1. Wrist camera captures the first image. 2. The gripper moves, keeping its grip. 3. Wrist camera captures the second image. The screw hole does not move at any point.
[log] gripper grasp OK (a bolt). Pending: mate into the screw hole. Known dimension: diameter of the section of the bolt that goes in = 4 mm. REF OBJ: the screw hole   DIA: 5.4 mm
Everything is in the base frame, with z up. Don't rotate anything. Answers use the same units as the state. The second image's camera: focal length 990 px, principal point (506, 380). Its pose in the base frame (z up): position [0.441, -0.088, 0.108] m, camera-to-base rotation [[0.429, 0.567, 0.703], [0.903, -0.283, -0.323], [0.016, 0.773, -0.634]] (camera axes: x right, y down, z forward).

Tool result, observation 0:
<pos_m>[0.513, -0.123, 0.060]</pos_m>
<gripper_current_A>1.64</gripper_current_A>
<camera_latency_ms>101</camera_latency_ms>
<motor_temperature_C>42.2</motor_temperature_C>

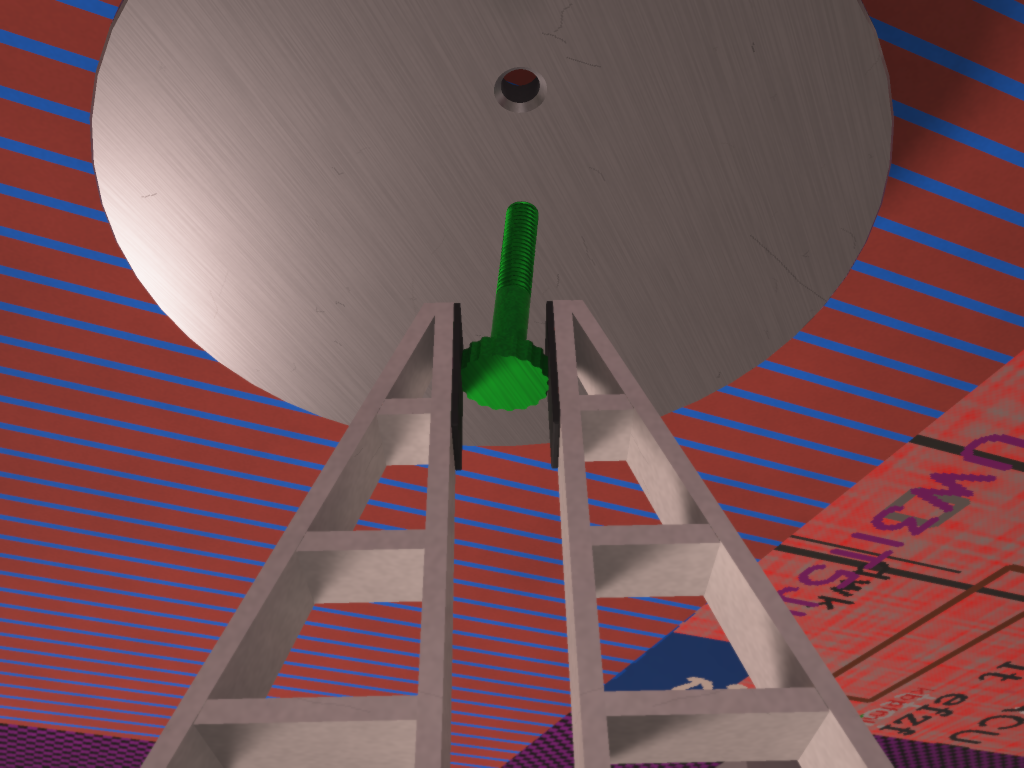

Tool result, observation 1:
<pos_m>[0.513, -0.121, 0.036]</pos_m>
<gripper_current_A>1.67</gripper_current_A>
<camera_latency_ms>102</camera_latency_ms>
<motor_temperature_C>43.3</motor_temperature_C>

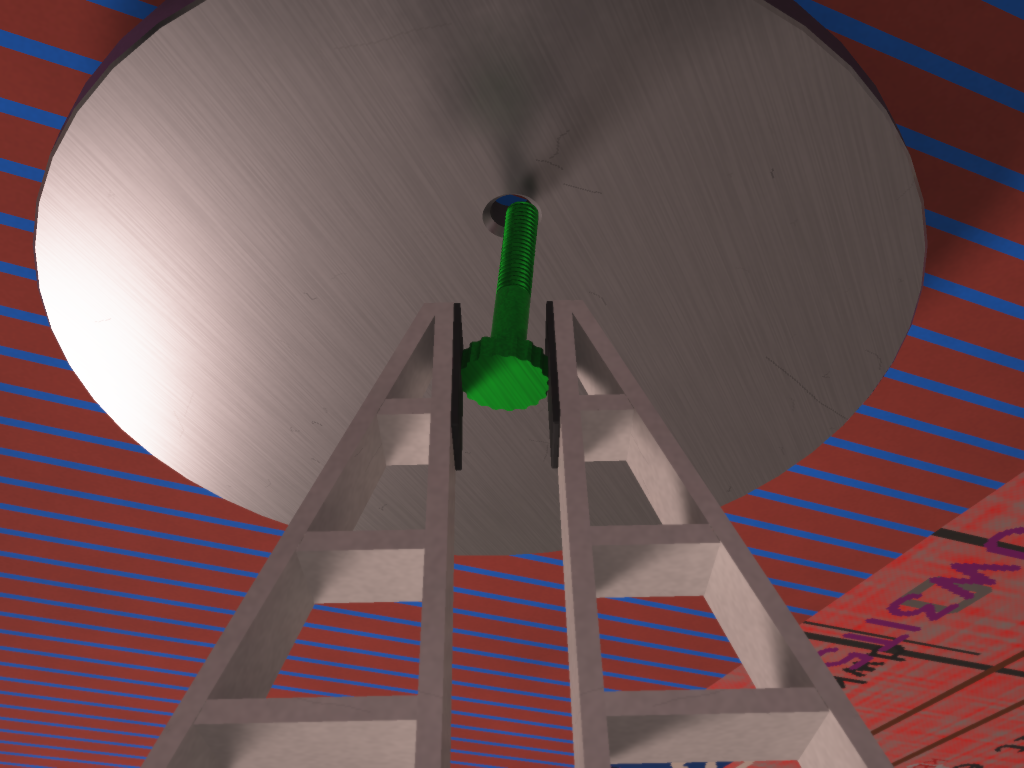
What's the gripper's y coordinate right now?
-0.121 m
